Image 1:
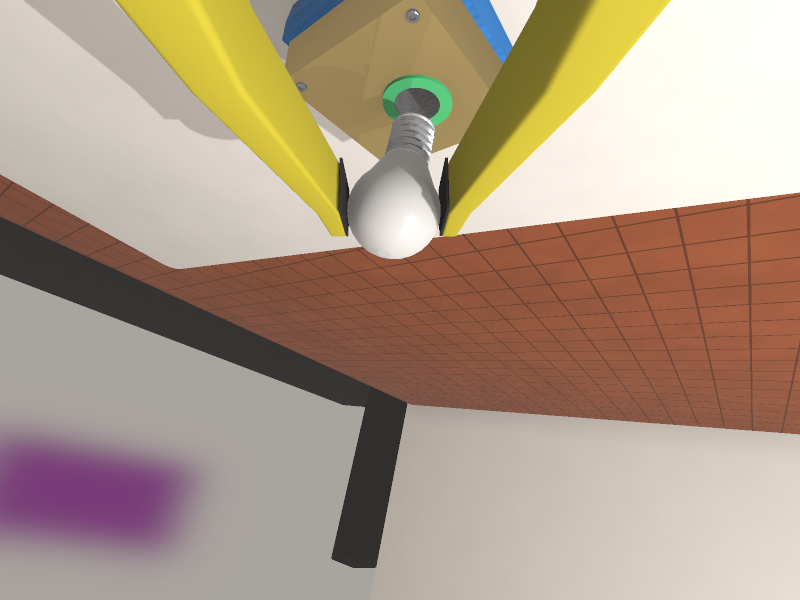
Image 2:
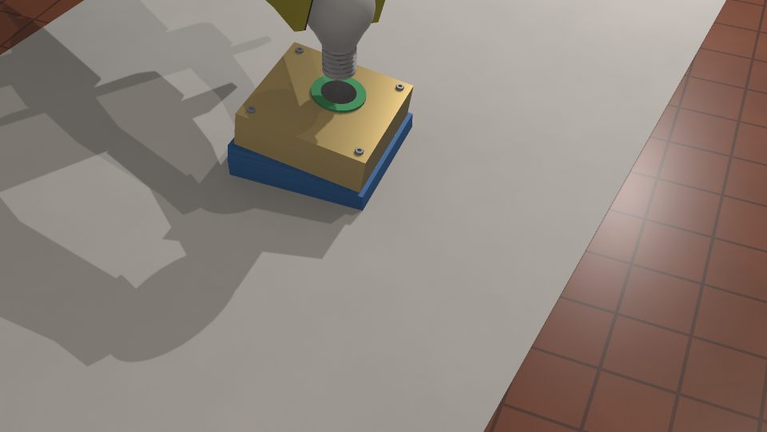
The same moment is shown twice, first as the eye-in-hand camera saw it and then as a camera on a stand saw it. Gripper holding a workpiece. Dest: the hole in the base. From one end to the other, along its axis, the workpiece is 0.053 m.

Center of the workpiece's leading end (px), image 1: (414, 127)
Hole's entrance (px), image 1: (417, 104)
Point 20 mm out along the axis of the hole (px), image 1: (412, 149)
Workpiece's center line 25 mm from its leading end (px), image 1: (400, 183)
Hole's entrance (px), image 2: (338, 92)
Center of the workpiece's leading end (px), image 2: (339, 70)
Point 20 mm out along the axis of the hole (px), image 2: (343, 59)
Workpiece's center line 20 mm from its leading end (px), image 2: (339, 36)
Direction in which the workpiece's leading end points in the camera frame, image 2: [-0.03, 0.68, 0.74]
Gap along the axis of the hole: 12.0 mm
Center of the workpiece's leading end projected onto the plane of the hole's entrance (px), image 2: (336, 89)
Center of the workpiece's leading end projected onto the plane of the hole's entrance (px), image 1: (417, 101)

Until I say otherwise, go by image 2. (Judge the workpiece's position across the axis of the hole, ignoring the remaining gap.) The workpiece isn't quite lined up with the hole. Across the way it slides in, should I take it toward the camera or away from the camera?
toward

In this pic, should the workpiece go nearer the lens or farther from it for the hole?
Nearer

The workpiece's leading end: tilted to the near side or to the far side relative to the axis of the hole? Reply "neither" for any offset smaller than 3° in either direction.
neither

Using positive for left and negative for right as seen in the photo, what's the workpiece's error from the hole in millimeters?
+1.2 mm

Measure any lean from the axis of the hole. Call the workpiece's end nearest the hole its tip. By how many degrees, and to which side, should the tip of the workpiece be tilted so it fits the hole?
7° to the left

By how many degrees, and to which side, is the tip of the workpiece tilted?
7° to the right

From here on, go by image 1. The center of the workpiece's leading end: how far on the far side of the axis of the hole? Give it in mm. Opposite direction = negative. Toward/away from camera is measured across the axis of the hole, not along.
-2.0

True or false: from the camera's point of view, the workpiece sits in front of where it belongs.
True
